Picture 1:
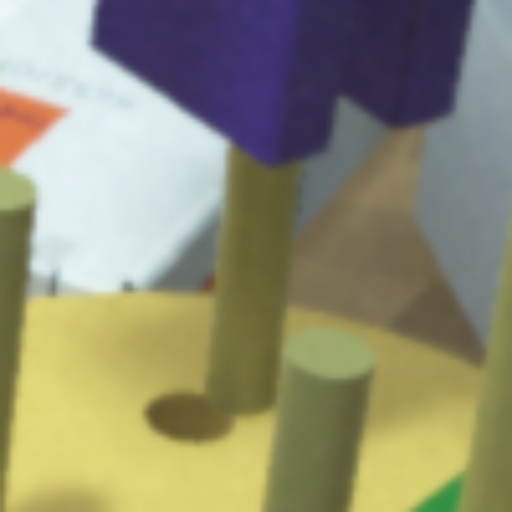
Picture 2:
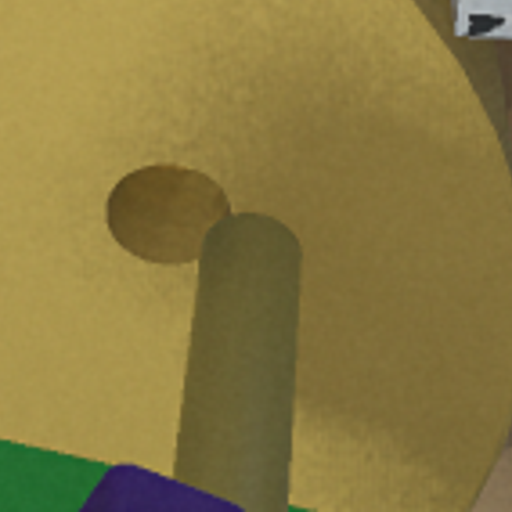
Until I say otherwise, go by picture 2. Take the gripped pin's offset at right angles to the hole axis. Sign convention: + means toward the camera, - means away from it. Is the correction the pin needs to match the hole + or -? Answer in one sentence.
The correction is +.
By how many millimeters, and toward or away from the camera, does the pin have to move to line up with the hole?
2.3 mm toward the camera.
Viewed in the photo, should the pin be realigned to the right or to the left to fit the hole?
Left
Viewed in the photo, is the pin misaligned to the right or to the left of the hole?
Right
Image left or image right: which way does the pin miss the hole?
Image right
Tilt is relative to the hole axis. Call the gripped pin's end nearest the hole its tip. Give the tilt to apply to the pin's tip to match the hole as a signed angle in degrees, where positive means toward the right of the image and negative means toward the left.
-2.4°
